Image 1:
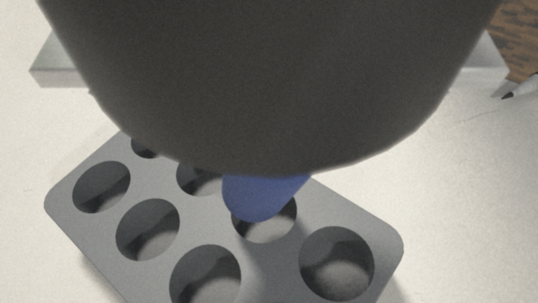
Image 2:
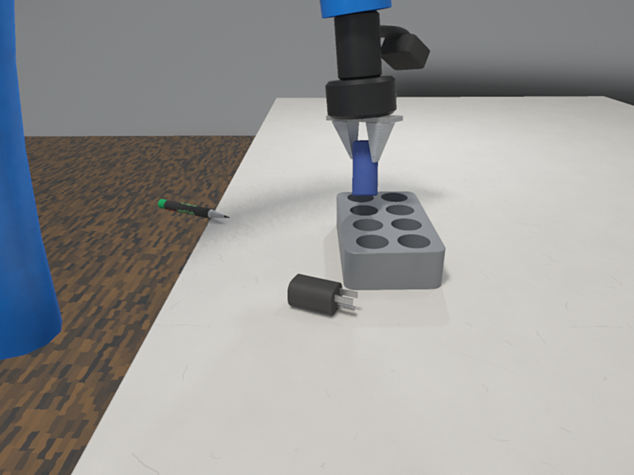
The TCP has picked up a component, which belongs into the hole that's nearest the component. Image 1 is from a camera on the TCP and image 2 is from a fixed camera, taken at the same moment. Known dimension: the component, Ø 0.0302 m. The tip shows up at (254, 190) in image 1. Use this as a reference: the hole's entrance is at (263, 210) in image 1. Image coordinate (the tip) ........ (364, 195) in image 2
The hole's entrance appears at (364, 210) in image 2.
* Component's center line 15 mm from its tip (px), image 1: (257, 182)
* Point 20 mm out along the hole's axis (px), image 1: (257, 192)
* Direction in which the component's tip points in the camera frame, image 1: [-0.14, 0.35, 0.93]
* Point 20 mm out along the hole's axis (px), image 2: (364, 194)
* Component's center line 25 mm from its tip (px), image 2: (365, 174)
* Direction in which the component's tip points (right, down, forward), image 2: [-0.01, 1.00, 0.08]
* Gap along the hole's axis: 19.1 mm
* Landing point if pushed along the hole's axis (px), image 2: (364, 211)
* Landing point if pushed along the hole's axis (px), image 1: (260, 208)
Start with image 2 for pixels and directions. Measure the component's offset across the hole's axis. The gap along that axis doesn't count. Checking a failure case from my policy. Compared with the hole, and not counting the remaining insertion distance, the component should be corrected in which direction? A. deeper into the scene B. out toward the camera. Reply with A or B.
A
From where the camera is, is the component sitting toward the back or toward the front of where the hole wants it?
front
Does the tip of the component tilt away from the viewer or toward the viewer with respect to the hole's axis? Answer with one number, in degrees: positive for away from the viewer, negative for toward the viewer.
-21
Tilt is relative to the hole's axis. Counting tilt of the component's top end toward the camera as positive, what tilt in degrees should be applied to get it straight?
21°
